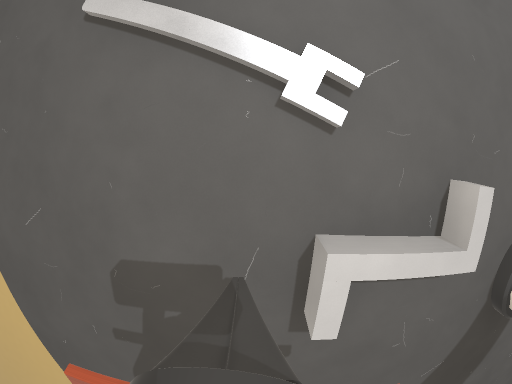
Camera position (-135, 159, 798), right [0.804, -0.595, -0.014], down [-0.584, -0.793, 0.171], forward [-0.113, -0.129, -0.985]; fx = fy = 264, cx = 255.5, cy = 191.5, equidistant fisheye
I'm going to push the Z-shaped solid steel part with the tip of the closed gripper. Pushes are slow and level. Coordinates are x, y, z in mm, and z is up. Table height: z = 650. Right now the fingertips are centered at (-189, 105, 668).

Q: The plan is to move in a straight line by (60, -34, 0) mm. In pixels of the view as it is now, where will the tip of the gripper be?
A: (359, 268)

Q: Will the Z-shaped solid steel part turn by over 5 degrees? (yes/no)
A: no

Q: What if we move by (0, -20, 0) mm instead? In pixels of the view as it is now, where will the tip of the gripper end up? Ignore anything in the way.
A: (260, 309)

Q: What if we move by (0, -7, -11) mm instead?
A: (247, 284)
